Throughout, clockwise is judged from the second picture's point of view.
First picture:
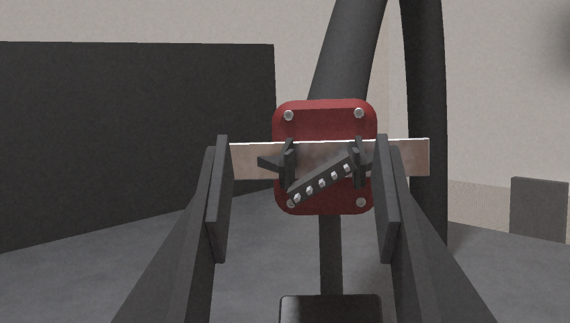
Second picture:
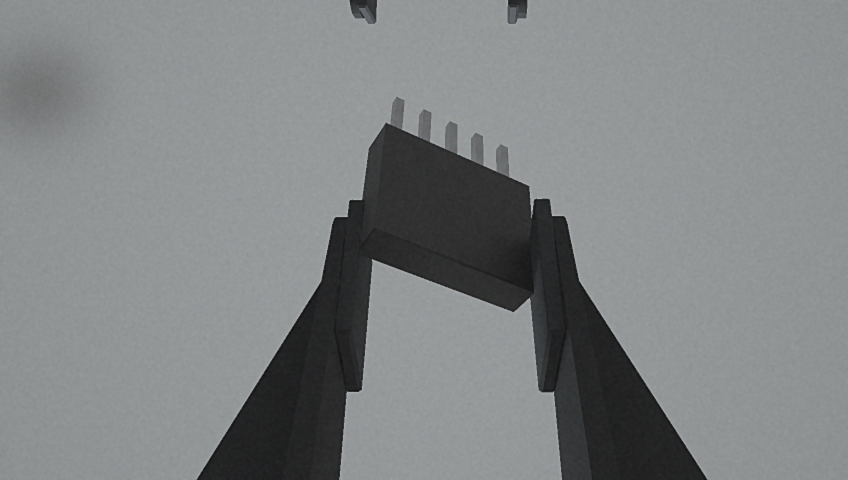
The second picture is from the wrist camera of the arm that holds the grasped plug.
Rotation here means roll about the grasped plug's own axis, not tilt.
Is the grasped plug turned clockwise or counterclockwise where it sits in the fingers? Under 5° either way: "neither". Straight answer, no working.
clockwise
